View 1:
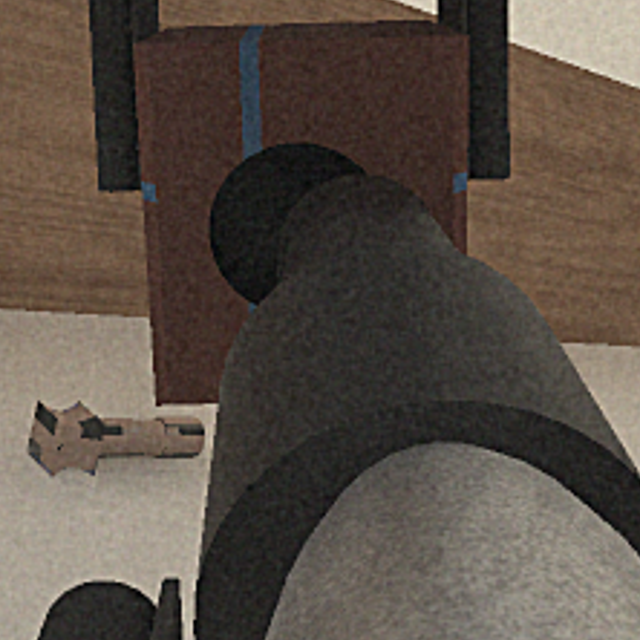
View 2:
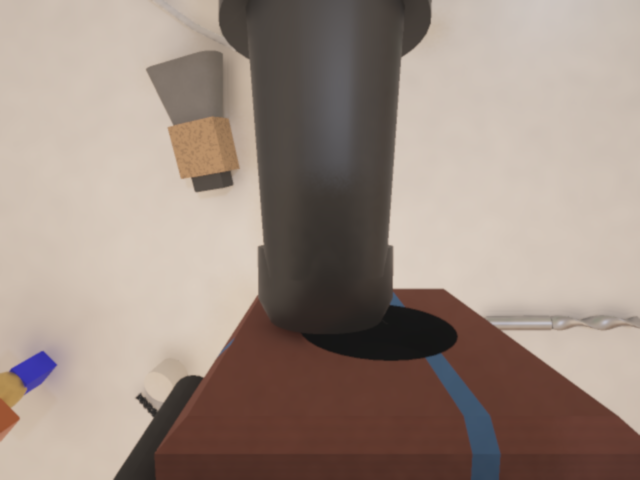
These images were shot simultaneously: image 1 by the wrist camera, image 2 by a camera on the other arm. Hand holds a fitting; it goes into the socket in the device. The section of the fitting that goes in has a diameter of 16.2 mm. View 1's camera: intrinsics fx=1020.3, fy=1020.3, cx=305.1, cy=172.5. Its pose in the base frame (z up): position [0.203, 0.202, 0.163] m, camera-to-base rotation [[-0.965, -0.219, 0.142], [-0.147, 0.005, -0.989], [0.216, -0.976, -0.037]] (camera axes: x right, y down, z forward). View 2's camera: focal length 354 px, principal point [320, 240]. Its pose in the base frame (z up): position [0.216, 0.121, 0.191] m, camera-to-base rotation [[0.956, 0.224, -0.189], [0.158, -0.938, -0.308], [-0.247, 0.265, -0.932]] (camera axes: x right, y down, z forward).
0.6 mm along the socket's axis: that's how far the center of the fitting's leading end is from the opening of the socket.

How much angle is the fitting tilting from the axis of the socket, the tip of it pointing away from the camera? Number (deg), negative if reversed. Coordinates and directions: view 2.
-4.1

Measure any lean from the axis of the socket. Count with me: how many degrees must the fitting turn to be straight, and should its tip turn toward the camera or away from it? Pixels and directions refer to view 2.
4.1 degrees, away from the camera.

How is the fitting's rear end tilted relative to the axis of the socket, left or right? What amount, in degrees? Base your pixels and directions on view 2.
Left, 0.6°

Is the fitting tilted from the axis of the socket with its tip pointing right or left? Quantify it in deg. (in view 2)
Right, 0.6°

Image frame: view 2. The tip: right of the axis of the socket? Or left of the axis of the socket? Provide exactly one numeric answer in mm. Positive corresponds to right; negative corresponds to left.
-6.1

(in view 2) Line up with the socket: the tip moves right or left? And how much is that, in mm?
Right, 6.1 mm

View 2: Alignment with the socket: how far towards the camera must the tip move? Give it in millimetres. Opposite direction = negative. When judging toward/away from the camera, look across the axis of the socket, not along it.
0.8
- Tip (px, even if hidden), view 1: [357, 243]
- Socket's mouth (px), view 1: [298, 230]
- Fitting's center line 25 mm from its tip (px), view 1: [380, 350]
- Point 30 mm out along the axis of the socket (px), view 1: [302, 335]
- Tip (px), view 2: [325, 317]
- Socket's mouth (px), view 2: [375, 326]
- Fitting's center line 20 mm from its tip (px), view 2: [324, 152]
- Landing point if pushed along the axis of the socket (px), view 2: [325, 322]
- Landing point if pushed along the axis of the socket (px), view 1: [357, 241]
